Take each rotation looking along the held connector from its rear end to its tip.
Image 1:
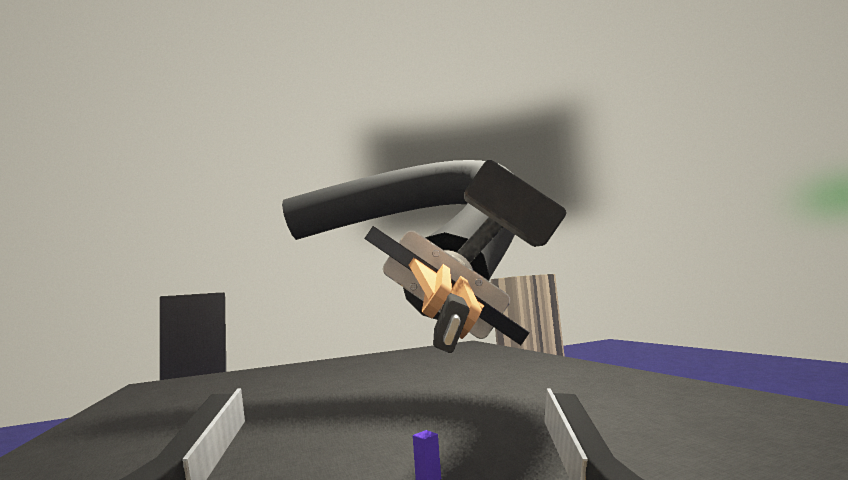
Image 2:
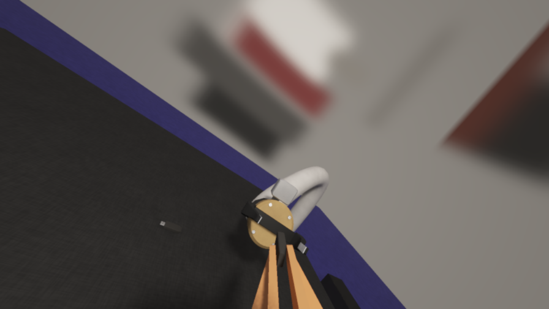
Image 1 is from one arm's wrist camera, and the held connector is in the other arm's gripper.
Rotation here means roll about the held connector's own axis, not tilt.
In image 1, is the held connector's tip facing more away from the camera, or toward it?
toward
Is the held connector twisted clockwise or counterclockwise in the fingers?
clockwise
